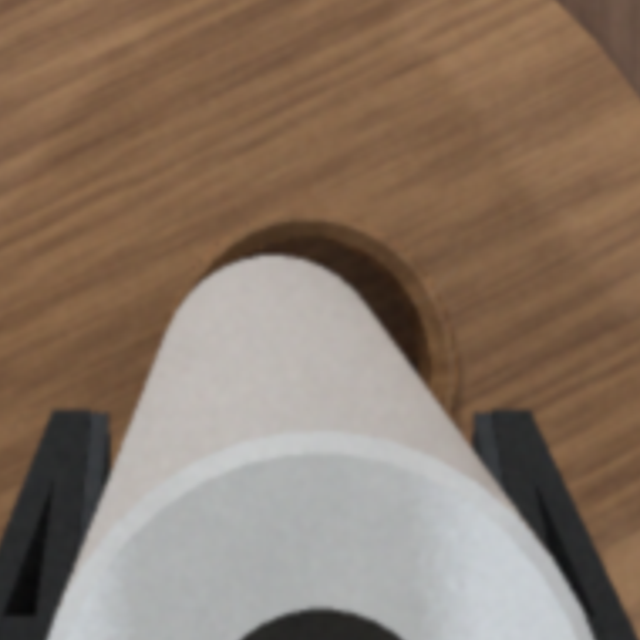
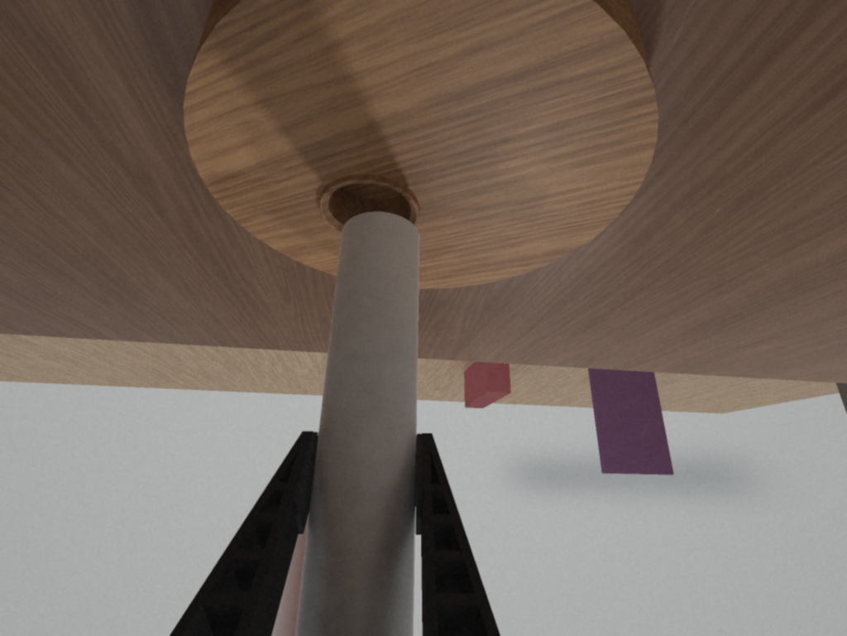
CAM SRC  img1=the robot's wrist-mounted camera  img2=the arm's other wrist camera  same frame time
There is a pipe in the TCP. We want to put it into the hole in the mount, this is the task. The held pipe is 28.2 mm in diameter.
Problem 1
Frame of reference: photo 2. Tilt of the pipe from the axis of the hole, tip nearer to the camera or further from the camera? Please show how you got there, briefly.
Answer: If it were straight, the pipe would be seen about 58° from end-on
It's seen about 54° from end-on
Its rear end leans 58 - 54 = 4° nearer to the camera, so its tip points further from the camera
So: further
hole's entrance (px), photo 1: (310, 366)
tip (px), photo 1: (273, 380)
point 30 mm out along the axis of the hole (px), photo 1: (322, 381)
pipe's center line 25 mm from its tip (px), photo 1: (278, 413)
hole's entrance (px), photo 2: (369, 214)
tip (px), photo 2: (381, 237)
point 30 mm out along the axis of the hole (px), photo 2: (364, 286)
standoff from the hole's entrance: 10.4 mm
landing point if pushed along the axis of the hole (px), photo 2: (382, 213)
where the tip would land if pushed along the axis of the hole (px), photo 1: (271, 375)
